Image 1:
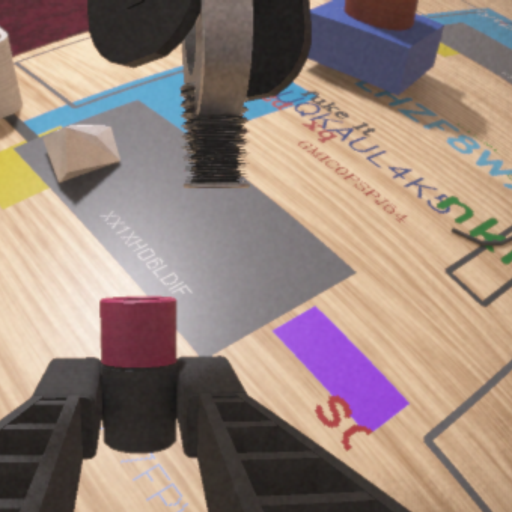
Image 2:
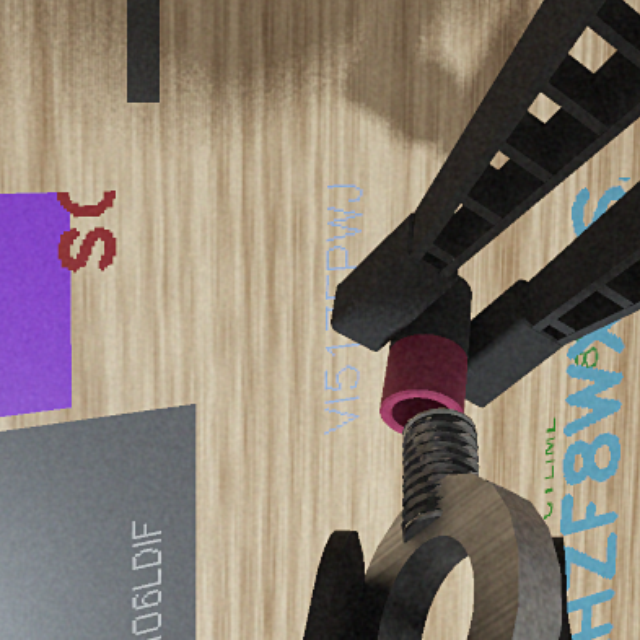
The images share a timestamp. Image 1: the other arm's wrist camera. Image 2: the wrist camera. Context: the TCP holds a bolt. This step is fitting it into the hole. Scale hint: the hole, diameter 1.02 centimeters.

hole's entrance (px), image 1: (138, 298)
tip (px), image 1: (216, 188)
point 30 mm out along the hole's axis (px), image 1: (135, 136)
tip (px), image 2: (439, 430)
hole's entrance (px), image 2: (421, 416)
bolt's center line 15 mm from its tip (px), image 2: (443, 536)
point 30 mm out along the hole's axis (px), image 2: (400, 604)
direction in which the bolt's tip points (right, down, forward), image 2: [-0.06, -0.58, 0.82]
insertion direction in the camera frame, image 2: [0.05, -0.65, 0.76]
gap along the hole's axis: 17.4 mm
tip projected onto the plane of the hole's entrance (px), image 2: (449, 326)
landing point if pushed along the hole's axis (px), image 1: (217, 307)
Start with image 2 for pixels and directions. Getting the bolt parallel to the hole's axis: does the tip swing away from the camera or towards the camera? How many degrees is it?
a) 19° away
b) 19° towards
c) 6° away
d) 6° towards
d
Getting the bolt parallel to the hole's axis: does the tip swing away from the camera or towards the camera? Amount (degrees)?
6° towards
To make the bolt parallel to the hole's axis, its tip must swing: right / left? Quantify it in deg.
6° right
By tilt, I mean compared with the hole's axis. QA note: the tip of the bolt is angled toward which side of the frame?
Left
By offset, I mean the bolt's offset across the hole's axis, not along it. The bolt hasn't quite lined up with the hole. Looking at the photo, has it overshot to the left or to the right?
It has overshot to the right.
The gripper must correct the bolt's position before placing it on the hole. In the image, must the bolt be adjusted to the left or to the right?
To the left
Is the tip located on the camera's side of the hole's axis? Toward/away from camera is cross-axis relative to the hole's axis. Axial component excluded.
yes
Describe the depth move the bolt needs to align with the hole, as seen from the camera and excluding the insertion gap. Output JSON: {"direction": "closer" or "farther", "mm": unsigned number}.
{"direction": "farther", "mm": 24.4}
